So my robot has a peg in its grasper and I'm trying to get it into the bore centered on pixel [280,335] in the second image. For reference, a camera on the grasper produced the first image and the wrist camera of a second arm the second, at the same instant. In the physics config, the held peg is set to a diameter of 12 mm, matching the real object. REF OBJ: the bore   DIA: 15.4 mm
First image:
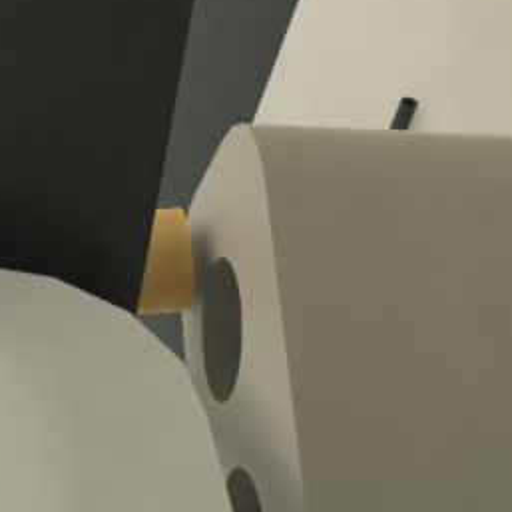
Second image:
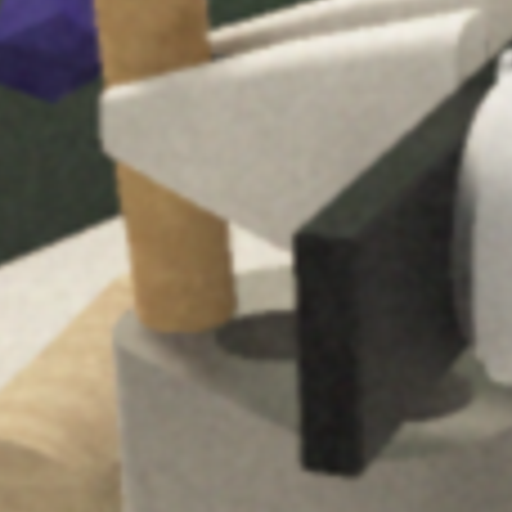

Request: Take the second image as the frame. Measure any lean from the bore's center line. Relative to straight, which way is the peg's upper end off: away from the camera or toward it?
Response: Its upper end is off toward the camera.
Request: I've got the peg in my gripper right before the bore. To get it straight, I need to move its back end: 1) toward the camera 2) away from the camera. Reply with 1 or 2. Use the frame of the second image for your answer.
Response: 2
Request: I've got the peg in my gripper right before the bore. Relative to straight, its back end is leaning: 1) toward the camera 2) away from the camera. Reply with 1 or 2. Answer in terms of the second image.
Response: 1
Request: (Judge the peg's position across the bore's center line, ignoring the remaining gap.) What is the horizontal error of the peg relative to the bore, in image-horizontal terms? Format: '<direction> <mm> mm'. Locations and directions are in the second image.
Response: left 10.8 mm
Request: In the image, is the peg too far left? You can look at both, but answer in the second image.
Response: Yes
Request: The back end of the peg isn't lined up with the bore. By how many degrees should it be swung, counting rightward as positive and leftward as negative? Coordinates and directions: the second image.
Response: +3°
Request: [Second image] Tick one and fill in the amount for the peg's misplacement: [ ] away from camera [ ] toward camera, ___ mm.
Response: Away from camera, 5.2 mm
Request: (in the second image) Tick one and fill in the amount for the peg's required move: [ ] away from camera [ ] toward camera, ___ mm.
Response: Toward camera, 5.2 mm
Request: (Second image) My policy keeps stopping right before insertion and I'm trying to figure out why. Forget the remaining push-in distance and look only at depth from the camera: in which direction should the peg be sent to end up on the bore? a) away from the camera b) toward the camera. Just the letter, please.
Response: b
